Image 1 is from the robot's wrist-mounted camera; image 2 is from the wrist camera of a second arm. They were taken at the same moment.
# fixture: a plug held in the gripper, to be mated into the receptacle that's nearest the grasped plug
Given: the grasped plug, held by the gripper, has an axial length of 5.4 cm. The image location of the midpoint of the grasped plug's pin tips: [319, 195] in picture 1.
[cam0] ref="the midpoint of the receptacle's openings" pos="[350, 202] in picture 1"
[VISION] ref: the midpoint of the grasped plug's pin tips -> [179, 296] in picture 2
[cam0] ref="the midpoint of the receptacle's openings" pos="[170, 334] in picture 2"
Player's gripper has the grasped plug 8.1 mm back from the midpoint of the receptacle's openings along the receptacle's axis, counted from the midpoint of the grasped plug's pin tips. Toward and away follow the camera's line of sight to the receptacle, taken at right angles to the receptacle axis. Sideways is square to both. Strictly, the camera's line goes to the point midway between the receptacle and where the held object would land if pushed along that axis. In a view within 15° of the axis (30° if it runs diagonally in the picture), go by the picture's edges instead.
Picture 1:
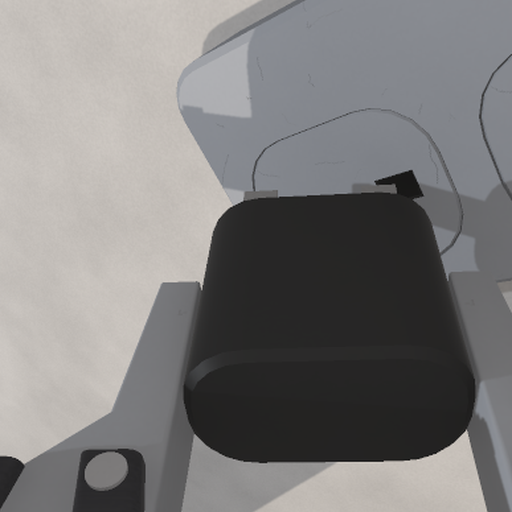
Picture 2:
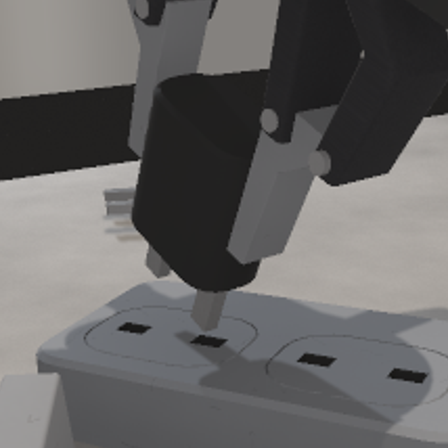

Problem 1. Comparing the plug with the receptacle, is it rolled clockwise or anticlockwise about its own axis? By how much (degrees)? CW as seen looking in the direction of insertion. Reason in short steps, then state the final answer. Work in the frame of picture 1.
Across its tip, its midline runs from [245, 199] to [394, 192]
Matched to the receptacle, that would run from [256, 226] to [387, 162]
So it's rolled about 27° clockwise
Answer: Clockwise, 27°
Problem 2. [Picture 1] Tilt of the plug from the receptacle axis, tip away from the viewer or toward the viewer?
Away
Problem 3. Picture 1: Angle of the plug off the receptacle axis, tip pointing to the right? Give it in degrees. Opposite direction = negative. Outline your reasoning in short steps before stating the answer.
Tip at [319, 195]
50 mm back along its center line: [326, 392]
If it were straight, that would be at [179, 368]
The difference has a component of 129.4 px to the right
At about 7.41 px/mm, that's 129.4 / 7.41 = 17.5 mm
Its back end leans asin(17.5 / 50) = 20° that way, so its tip points to the left
Answer: -20
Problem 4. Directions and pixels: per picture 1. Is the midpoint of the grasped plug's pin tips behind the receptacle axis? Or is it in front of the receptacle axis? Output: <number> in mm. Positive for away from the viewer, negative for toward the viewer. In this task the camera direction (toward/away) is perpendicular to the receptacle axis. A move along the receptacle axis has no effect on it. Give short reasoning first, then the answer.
Picture 1: tip at [319, 195], receptacle at [350, 202]
Picture 2: tip at [179, 296], receptacle at [170, 334]
Let g be the gap along the axis, d the offset away from picture 1's camera, and s the offset to the right in picture 1
s ≈ -5.6 mm
In picture 1 it looks 2.4 mm out along the axis: 0.59 g + 0.8 d + 0.03 s = 2.4
In picture 2 it looks 9.7 mm out along the axis: 0.92 g - 0.01 d - 0.38 s = 9.7
Solving: g = 8.2 mm, d = -2.8 mm
Answer: -2.8
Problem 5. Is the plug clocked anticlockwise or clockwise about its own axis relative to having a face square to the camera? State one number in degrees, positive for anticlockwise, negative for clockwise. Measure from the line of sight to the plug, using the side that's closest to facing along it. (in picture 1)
0
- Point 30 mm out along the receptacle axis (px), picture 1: [288, 287]
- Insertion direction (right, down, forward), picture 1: [0.45, -0.57, 0.69]
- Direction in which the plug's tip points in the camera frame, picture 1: [0.05, -0.62, 0.78]
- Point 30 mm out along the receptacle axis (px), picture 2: [166, 221]
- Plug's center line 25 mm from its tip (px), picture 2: [199, 219]
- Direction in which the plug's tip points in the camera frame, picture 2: [-0.18, 0.69, 0.70]
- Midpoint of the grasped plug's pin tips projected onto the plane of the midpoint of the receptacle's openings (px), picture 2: [180, 325]
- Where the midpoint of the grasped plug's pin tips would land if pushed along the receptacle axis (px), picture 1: [335, 176]
